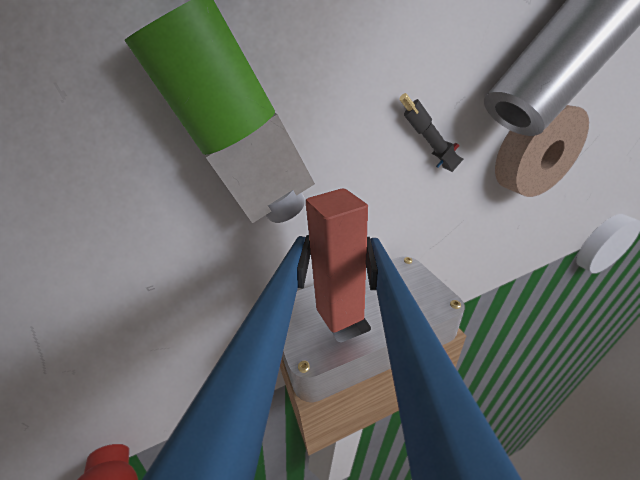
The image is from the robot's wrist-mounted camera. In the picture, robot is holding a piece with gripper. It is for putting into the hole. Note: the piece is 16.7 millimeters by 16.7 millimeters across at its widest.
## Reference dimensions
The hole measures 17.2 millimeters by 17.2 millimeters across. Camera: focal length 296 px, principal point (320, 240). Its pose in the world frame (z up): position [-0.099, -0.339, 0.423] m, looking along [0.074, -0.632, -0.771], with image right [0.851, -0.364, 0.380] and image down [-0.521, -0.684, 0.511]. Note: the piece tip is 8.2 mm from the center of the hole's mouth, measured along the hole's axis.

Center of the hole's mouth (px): (347, 322)
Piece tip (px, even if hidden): (339, 313)
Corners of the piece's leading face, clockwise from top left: (316, 308), (346, 295), (364, 318), (332, 333)
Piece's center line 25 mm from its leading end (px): (338, 270)
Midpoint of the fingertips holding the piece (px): (337, 243)
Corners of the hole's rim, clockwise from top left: (322, 315), (355, 303), (373, 329), (338, 343)
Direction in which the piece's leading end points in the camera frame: [0.06, 0.82, 0.57]
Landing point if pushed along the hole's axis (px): (340, 325)
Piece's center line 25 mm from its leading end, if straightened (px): (338, 270)
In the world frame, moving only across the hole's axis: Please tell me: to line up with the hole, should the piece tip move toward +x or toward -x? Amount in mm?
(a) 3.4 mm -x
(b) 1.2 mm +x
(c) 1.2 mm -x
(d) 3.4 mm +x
d
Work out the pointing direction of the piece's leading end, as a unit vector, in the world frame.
[-0.33, -0.94, 0.00]
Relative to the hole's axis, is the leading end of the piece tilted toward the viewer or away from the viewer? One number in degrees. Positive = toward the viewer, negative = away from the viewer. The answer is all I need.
0.0
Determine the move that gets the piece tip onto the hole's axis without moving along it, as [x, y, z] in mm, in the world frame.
[3.4, -1.2, -0.1]
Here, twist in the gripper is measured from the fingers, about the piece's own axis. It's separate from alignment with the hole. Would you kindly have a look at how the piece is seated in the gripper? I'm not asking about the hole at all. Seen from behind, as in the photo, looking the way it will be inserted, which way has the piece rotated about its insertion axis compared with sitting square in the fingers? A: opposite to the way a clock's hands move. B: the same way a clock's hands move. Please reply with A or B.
A
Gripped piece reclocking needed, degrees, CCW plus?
-30.0°
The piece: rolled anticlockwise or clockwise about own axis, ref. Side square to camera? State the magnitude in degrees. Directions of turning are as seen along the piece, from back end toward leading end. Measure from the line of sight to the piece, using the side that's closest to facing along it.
28.0 degrees anticlockwise
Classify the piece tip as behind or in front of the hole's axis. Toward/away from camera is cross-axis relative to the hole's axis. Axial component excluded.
In front
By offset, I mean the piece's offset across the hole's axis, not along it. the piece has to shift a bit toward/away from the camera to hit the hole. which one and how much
away, 1.6 mm
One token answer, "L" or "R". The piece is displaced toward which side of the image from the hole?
L
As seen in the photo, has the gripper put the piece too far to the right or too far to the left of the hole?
It has put it too far to the left.
